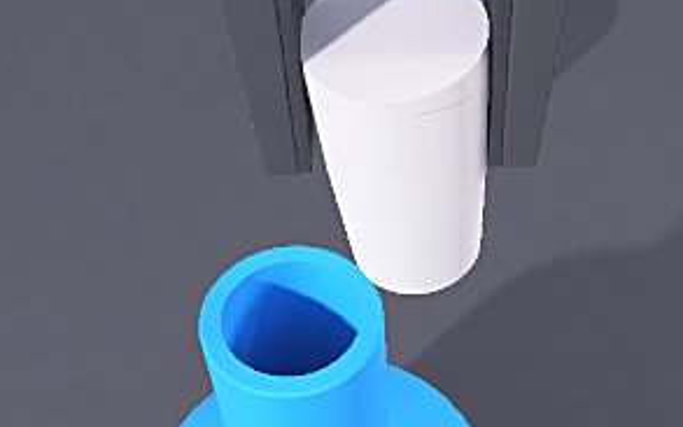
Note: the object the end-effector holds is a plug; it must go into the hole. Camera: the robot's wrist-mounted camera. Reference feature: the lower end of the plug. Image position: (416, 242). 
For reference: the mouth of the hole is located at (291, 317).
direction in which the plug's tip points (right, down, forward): [0.08, 0.51, 0.86]
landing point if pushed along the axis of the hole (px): (417, 312)
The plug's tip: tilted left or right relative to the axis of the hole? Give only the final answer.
right
